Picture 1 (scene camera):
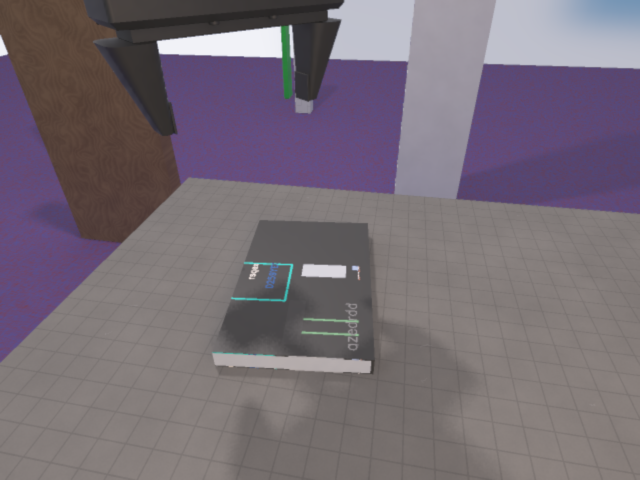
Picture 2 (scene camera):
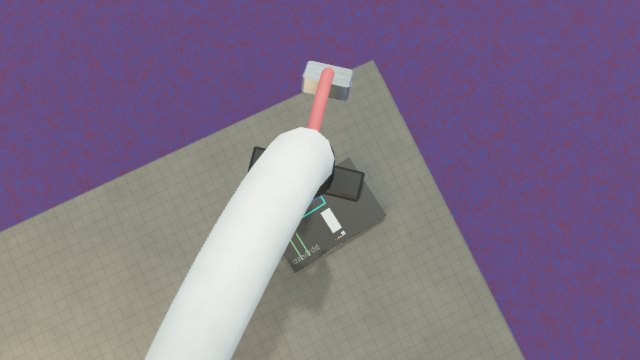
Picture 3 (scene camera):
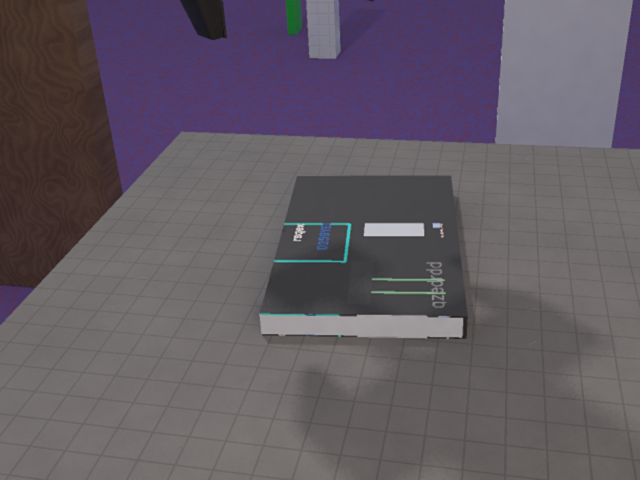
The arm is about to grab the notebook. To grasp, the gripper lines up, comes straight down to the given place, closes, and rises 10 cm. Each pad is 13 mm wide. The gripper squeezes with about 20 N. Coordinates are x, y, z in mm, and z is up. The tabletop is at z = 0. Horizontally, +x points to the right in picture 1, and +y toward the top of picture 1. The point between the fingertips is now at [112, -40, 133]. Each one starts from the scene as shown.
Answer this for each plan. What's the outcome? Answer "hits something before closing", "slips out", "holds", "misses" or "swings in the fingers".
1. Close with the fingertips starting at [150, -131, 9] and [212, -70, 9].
slips out
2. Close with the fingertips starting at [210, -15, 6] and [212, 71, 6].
misses
